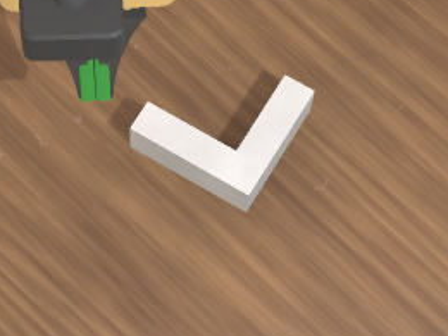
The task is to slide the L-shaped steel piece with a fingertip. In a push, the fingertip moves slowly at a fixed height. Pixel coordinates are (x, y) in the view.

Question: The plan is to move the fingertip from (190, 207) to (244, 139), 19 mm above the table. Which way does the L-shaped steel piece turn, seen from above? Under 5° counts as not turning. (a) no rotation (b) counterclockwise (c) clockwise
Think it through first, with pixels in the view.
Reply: In the view, it goes mostly up.
The center of mass is at (229, 146). Projected to the push's height, it's at (229, 141).
The push's line passes right of the center of mass.
Pushing up, right of the center of mass, turns it counterclockwise.
Answer: b
